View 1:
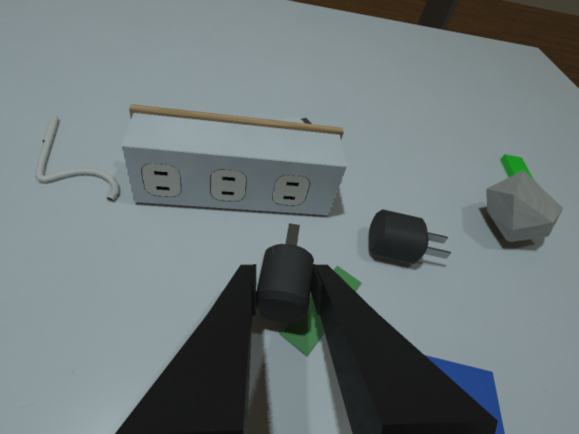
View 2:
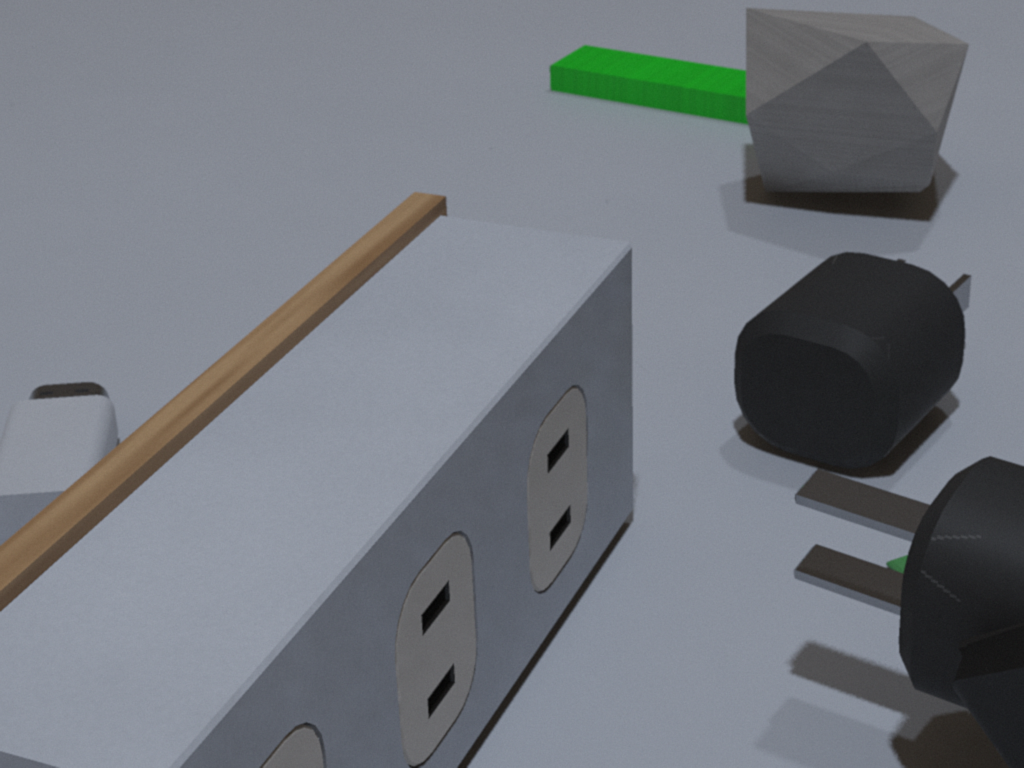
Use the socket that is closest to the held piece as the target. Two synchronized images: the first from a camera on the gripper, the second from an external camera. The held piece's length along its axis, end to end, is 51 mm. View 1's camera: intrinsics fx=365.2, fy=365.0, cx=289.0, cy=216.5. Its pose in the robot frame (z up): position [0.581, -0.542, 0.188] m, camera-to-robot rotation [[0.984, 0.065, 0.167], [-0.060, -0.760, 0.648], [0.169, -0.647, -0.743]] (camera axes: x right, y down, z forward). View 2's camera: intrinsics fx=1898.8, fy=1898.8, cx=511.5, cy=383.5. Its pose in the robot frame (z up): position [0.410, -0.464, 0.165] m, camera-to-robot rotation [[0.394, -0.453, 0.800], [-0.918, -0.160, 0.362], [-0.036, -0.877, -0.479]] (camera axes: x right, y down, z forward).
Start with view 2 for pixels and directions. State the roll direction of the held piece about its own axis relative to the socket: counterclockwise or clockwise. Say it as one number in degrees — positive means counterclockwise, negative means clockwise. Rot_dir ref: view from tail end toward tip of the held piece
6.0

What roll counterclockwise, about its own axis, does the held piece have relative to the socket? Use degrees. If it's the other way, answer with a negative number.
6.0

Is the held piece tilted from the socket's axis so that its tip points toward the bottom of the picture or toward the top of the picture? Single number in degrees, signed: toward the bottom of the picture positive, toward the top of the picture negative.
-7.4

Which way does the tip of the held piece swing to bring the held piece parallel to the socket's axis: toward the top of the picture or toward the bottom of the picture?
Down

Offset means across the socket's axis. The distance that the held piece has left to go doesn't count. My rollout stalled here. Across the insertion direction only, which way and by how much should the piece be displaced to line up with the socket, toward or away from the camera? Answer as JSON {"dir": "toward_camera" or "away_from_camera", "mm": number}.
{"dir": "away_from_camera", "mm": 2.6}

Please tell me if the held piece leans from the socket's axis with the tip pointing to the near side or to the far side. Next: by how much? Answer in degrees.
Far side, 8.4°

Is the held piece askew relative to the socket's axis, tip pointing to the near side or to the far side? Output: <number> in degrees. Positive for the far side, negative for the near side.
8.4
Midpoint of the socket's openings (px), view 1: (290, 191)
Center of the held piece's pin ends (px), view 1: (293, 231)
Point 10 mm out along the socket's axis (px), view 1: (291, 202)
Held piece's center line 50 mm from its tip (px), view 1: (280, 310)
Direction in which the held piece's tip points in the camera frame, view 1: [0.13, -0.75, 0.65]
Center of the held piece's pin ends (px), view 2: (803, 523)
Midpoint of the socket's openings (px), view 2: (559, 489)
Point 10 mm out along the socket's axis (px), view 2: (626, 502)
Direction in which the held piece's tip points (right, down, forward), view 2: [-0.83, -0.27, 0.50]
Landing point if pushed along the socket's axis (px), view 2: (555, 475)
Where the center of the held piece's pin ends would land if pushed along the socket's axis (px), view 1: (289, 187)

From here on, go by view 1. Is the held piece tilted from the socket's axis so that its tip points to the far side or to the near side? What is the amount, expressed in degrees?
Far side, 1.1°
